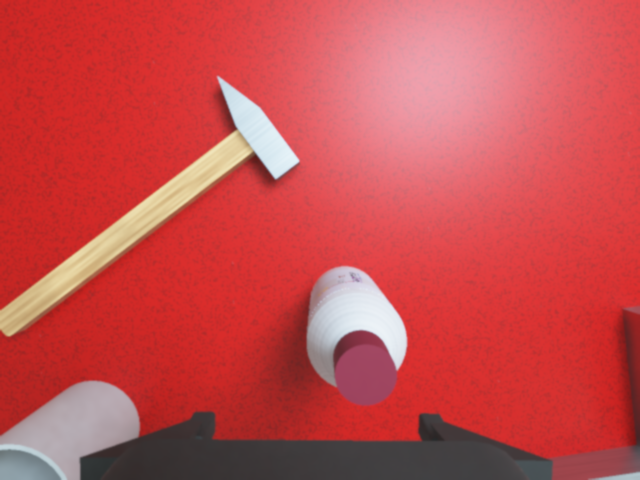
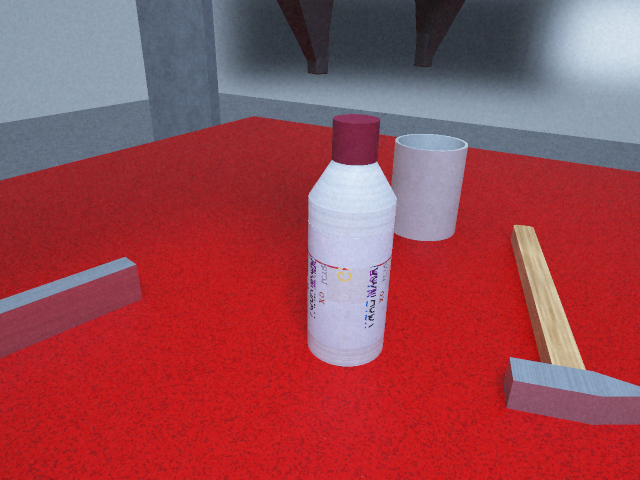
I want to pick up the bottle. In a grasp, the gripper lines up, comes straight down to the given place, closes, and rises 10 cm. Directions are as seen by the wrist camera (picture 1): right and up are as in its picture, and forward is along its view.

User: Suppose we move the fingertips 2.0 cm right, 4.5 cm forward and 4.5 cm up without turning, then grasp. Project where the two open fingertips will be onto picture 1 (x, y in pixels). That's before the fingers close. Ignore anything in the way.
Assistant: (278, 293) and (438, 295)

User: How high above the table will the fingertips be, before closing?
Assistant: 14.0 cm

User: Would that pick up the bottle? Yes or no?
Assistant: No

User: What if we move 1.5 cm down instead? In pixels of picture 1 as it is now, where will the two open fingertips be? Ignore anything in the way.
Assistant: (215, 459) and (418, 461)

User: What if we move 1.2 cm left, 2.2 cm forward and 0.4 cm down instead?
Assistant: (199, 411) and (379, 412)

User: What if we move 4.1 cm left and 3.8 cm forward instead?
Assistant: (148, 389) and (314, 390)

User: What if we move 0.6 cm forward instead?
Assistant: (219, 415) and (414, 417)

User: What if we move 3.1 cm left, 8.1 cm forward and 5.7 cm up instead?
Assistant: (195, 264) and (333, 265)

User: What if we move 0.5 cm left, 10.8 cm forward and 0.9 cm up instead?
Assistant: (248, 337) and (372, 338)

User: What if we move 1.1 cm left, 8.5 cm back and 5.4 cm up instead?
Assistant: (54, 328) and (457, 332)

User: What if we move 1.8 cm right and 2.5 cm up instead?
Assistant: (262, 359) and (465, 360)
